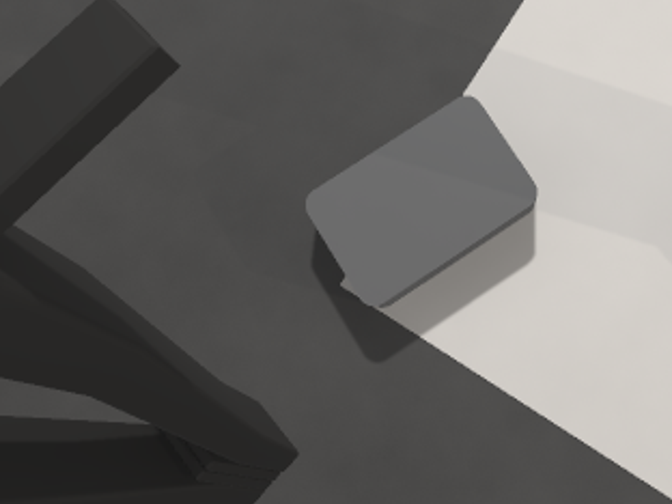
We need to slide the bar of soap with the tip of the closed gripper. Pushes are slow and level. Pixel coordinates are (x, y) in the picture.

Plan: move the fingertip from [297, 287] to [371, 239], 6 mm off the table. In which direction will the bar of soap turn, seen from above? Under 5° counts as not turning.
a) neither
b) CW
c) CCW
a
